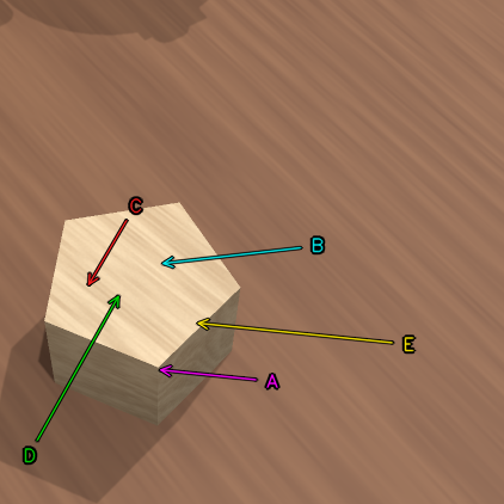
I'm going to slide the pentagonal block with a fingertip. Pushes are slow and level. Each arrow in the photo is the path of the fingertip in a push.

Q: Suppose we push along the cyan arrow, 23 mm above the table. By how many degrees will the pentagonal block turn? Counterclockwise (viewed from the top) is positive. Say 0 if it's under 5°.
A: 12

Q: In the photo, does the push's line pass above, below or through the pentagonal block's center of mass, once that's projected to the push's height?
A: Above it

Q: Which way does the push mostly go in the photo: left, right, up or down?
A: left

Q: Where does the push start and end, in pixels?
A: From (300, 247) to (163, 263)
